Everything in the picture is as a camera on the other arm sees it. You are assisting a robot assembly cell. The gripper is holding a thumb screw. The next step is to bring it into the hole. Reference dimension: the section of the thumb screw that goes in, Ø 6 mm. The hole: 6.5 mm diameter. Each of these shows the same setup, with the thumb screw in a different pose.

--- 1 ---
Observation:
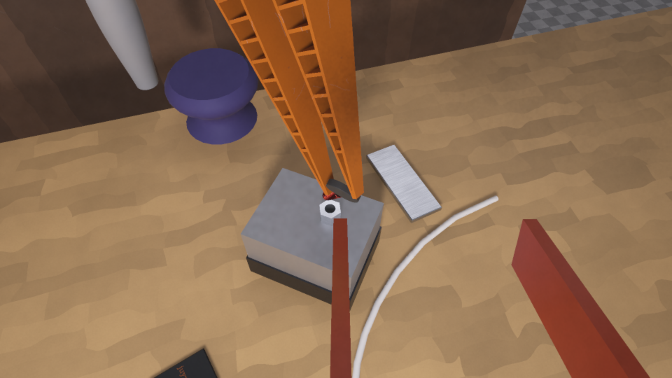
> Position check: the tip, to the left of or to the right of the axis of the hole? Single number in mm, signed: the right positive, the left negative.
-1.6
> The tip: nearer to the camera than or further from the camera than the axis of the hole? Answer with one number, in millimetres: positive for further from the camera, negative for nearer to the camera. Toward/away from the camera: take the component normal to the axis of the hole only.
0.5
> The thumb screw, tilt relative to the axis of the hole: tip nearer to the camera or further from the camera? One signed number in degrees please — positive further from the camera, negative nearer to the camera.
30
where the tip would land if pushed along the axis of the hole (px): [327, 207]

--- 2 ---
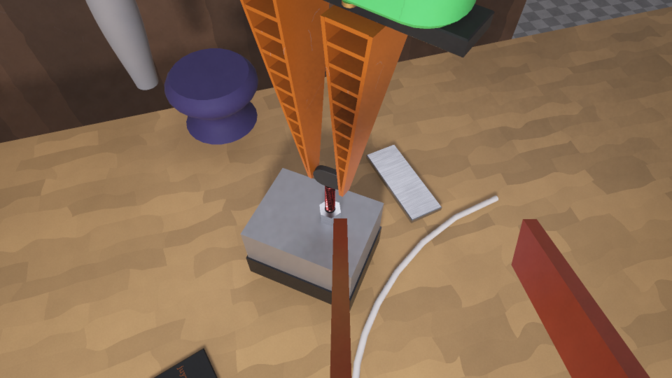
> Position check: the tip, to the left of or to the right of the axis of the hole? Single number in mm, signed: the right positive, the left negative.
0.0
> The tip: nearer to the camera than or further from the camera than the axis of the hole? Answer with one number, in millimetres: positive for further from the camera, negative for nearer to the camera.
0.0
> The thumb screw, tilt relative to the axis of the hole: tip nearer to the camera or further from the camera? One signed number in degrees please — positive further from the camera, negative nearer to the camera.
0
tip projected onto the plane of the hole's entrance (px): [330, 208]

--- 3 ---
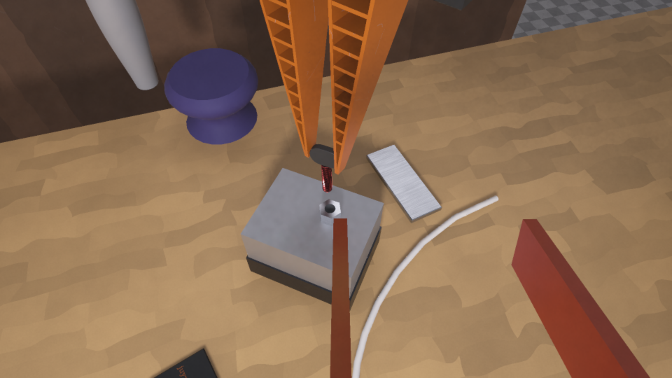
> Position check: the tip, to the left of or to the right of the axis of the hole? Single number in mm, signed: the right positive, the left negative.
-1.5
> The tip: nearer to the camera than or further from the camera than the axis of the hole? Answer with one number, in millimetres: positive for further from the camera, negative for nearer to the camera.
11.6
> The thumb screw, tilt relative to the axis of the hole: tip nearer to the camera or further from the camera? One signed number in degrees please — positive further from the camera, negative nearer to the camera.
-2
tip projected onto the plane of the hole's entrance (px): [327, 192]

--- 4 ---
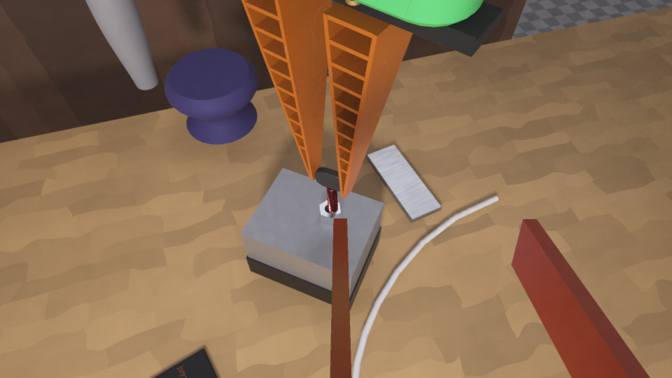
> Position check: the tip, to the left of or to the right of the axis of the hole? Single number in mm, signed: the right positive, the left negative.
1.8
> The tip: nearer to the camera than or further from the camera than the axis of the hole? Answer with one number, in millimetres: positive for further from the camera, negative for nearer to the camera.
-3.0
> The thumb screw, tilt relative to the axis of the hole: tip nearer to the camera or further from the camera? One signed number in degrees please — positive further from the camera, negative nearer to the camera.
1
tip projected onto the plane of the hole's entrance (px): [333, 212]

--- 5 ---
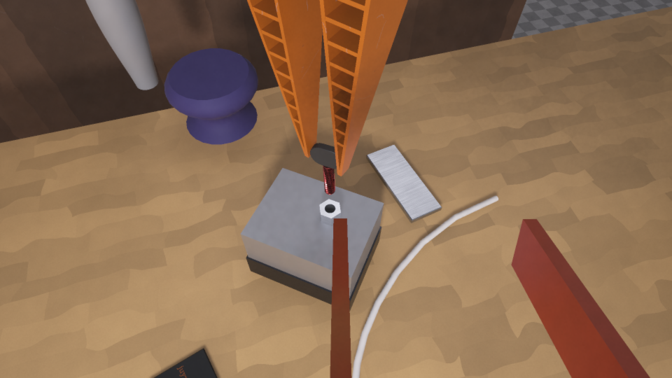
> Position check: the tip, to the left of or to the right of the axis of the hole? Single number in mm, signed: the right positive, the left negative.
0.0
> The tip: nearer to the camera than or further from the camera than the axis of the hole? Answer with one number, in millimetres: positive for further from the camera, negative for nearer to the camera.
-0.2
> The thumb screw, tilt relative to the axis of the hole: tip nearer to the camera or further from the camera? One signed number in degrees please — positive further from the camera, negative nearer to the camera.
-1
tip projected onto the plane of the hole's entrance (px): [330, 208]

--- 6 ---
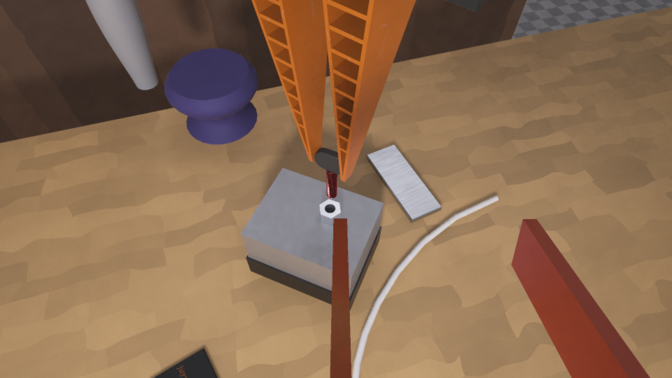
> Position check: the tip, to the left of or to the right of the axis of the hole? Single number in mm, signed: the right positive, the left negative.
1.1
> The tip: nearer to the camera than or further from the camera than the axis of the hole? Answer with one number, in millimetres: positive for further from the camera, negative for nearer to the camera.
-0.9
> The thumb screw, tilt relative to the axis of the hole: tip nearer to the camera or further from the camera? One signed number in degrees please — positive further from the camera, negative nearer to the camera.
0
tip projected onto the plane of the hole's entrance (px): [331, 209]

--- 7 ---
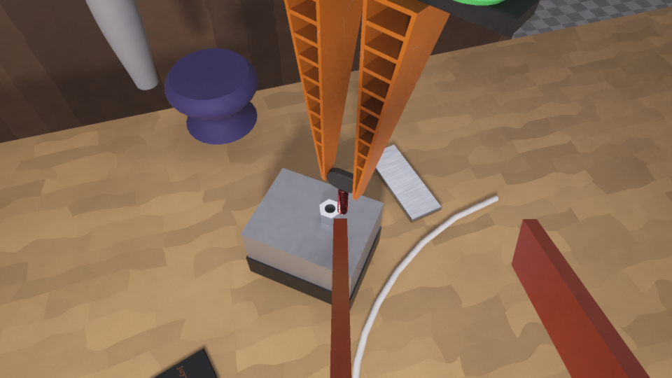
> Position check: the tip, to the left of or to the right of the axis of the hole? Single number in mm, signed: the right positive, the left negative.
7.3
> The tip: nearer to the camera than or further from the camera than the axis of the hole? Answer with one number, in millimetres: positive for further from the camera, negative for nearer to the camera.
-4.8
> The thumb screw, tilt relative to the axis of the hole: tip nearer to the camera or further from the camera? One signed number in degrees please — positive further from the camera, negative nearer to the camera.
0
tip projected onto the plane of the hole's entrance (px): [342, 215]

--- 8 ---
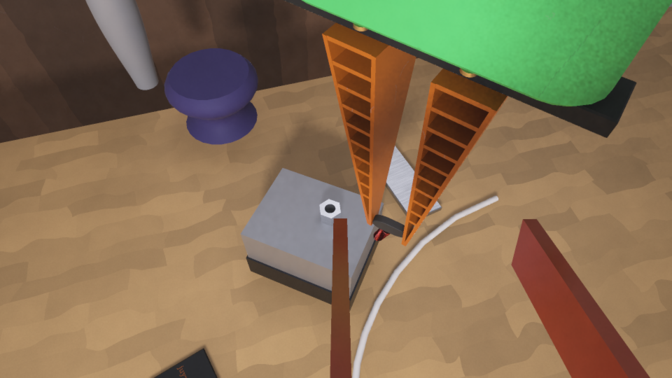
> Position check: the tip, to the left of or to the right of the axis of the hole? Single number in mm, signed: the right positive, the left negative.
29.0
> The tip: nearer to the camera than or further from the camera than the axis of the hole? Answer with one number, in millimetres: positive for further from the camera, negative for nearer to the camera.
-16.6
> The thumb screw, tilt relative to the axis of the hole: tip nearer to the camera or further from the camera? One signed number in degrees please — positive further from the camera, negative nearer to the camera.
19
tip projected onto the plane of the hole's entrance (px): [378, 237]
